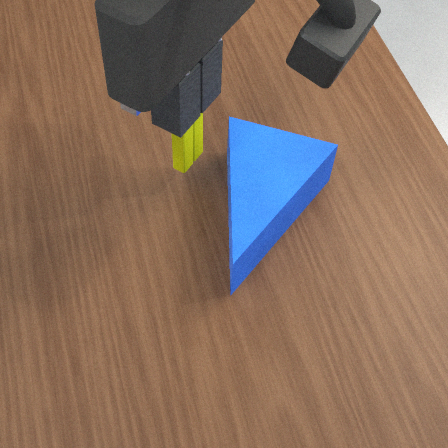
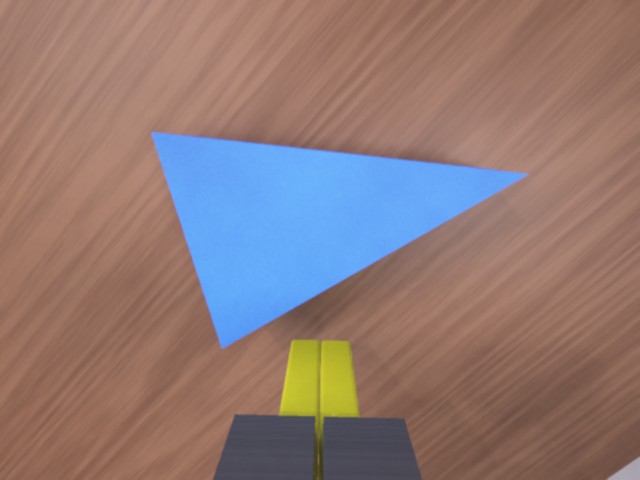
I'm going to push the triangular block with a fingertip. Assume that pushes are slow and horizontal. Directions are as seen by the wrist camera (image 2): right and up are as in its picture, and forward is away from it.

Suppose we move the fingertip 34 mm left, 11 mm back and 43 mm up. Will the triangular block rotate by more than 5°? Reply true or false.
true
